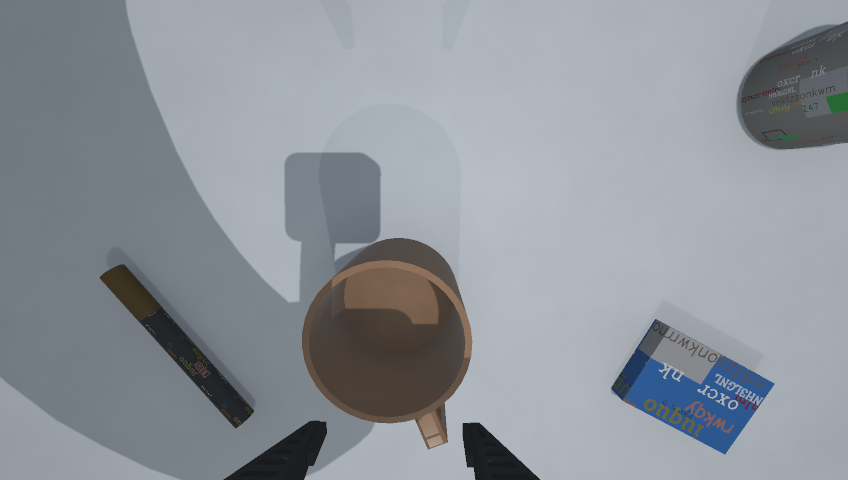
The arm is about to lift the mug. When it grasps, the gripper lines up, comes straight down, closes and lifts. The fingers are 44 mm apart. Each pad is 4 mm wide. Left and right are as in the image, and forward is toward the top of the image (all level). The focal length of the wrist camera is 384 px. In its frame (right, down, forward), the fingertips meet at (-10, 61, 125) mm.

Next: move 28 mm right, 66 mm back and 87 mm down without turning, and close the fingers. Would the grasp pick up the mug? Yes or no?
No

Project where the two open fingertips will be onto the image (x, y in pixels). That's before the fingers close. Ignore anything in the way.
(418, 441) and (495, 442)
